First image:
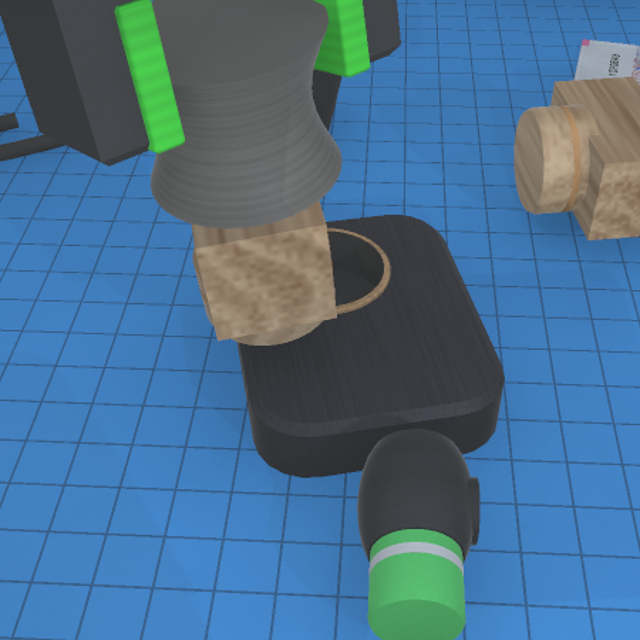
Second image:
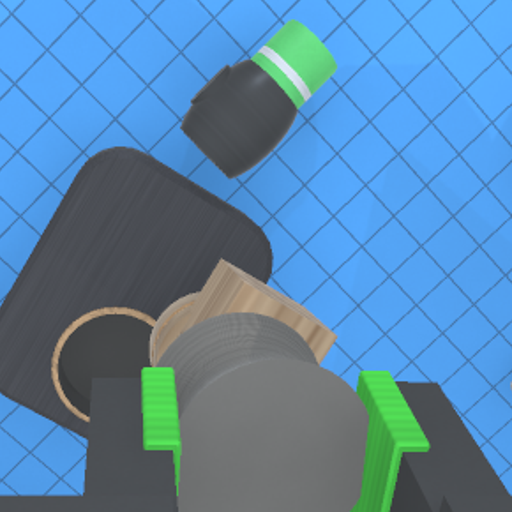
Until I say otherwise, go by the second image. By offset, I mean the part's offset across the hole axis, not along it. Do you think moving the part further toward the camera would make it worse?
Yes
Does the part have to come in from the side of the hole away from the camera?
No
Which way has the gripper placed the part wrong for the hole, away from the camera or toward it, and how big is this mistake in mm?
Toward the camera, 5.2 mm.
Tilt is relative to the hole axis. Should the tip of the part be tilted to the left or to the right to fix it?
The tip should be tilted to the right.
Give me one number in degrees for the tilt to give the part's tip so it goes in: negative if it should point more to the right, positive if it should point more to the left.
-5°
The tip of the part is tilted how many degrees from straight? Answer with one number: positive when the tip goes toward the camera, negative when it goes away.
+2°
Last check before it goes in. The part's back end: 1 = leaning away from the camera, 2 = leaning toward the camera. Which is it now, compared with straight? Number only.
1
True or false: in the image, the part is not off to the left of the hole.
True
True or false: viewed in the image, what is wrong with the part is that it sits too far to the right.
True
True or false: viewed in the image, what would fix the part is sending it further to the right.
False
